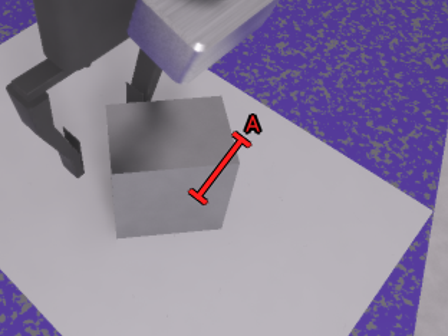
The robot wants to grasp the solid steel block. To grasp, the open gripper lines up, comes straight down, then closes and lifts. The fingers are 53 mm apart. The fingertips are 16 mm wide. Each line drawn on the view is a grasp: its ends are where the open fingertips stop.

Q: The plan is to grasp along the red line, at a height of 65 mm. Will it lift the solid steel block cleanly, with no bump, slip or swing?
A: No
